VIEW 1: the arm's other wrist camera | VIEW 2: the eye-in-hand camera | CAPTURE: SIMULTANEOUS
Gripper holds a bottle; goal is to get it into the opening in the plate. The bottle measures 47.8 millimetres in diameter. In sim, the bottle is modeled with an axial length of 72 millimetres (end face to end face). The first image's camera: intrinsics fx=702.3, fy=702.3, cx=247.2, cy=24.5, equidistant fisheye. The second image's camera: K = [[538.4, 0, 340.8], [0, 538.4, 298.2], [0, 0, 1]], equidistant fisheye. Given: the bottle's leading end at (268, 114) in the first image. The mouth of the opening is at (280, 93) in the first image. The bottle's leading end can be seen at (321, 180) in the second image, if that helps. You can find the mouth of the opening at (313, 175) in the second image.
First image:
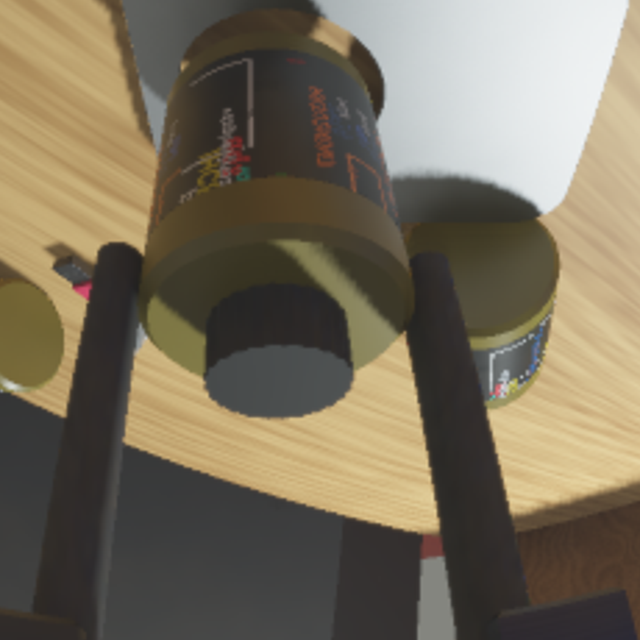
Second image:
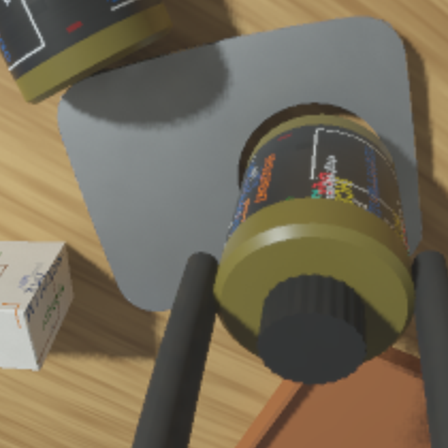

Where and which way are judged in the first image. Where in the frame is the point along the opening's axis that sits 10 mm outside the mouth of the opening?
(276, 122)
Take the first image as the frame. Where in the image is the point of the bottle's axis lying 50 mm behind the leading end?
(275, 281)
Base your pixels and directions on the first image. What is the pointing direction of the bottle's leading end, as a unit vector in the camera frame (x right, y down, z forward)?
[0.00, -0.50, 0.87]
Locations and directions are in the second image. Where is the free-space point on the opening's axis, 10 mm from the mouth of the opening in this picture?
(315, 187)
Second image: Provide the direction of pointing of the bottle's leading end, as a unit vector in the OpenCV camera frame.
[0.00, -0.68, 0.73]
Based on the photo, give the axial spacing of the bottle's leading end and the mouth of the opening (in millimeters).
6.8 mm
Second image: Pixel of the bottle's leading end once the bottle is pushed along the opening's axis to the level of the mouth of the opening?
(319, 172)
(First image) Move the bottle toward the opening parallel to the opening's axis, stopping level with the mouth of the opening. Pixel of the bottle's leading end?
(271, 95)
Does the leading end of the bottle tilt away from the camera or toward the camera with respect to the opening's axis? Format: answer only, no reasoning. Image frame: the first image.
away
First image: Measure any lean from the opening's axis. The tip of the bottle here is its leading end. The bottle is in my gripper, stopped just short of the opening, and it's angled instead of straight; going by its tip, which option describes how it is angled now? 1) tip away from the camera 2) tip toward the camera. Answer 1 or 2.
1
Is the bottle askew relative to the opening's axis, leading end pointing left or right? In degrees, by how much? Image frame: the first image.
left, 7.0°
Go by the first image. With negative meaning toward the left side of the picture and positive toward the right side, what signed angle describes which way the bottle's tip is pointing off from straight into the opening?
-7.0°
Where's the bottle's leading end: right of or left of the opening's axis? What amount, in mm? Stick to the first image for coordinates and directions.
left, 2.1 mm
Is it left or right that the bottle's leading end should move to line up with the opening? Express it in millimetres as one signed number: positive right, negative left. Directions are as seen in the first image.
2.1
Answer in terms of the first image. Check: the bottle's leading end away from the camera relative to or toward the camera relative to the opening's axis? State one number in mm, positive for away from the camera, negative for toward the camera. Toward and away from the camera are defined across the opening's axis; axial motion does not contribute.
1.0
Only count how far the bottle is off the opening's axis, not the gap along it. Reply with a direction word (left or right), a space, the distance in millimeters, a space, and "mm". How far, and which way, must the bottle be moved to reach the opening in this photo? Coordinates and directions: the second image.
left 2.3 mm
